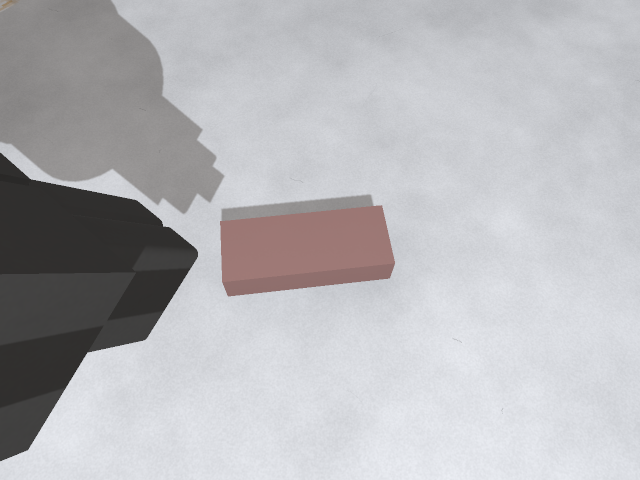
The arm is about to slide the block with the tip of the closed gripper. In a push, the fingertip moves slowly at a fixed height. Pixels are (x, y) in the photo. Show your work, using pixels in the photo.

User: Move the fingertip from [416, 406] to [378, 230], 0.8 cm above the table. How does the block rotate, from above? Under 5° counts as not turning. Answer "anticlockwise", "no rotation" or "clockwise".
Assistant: Center of mass: [306, 250]
Looking along the push, its line passes 2.9 cm right of the center of mass.
Pushing on the right turns it counterclockwise.
Answer: anticlockwise
